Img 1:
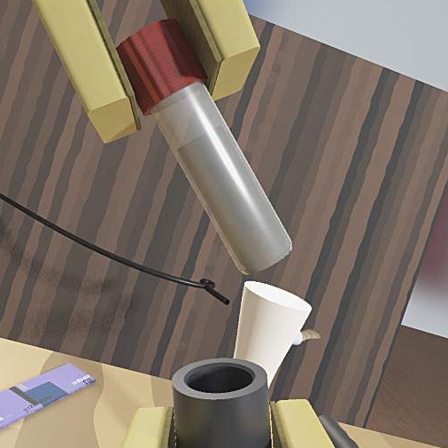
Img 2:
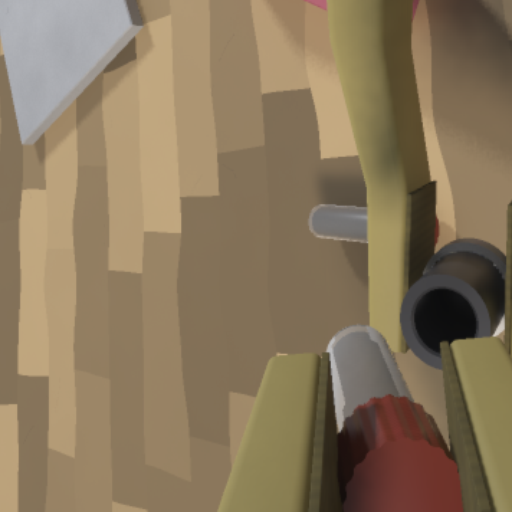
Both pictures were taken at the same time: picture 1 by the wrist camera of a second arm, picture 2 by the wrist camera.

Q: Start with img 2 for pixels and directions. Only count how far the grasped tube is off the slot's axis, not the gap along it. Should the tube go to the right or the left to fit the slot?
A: It should go to the right.

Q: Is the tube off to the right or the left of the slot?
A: It's off to the left.

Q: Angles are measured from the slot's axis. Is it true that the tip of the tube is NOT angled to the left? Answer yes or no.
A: no

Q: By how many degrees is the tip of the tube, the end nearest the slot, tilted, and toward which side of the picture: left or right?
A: 25° to the left

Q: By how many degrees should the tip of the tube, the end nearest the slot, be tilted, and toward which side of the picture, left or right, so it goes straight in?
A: 25° to the right

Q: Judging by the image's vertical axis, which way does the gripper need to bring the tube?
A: Up
